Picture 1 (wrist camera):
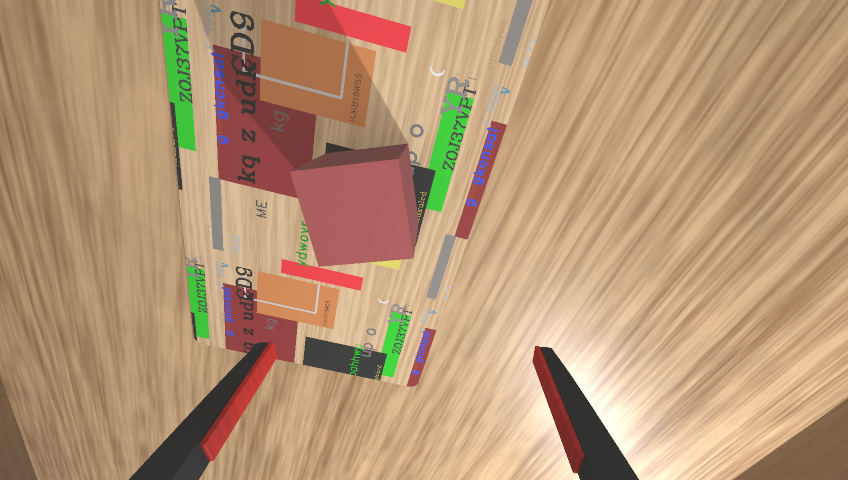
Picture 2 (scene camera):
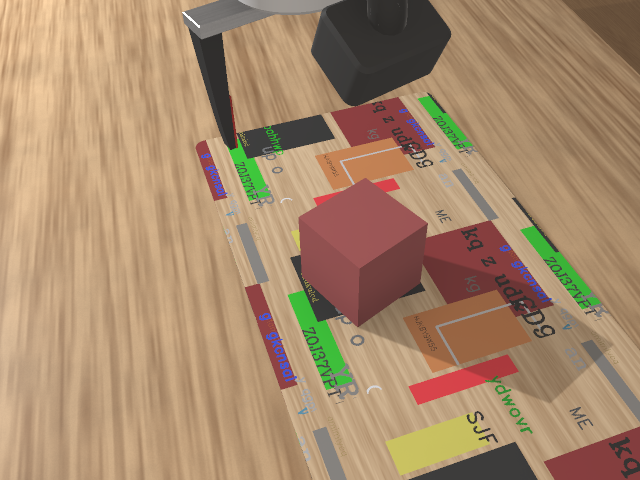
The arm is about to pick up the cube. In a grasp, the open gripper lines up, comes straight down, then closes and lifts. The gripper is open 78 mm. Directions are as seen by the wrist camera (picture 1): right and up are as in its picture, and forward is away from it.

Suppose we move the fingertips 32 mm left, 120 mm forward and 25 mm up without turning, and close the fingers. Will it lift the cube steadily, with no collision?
No.

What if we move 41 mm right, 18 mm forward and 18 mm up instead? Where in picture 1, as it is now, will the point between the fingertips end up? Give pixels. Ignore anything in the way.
(519, 283)

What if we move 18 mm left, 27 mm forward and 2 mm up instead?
(362, 321)

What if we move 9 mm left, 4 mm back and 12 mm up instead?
(370, 315)
